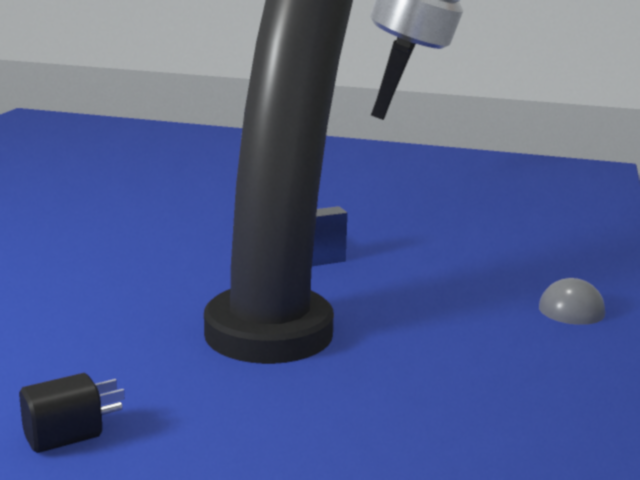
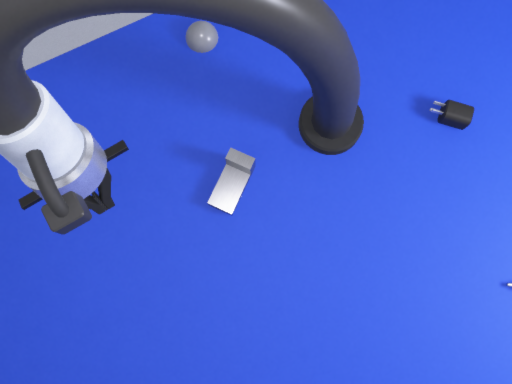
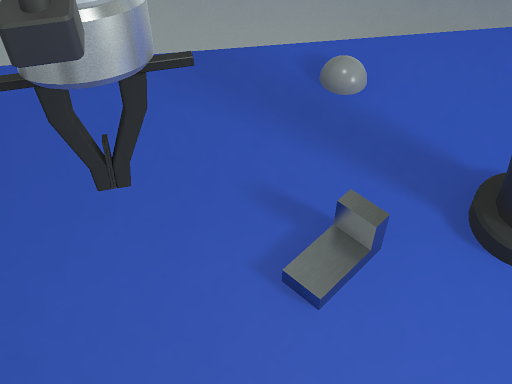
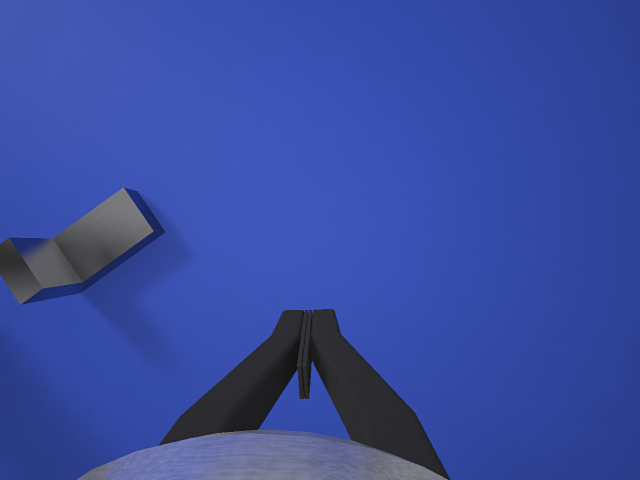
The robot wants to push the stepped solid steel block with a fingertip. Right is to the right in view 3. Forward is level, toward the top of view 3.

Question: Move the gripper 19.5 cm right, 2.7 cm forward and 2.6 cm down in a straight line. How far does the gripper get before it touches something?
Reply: All the way
